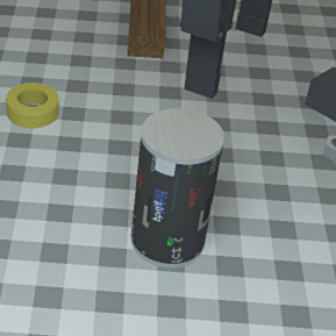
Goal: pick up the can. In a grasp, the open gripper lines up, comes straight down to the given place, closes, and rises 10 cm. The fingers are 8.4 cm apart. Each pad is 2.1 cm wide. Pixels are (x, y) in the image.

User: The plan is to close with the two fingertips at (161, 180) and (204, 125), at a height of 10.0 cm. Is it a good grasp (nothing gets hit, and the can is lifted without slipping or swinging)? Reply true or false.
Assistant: true
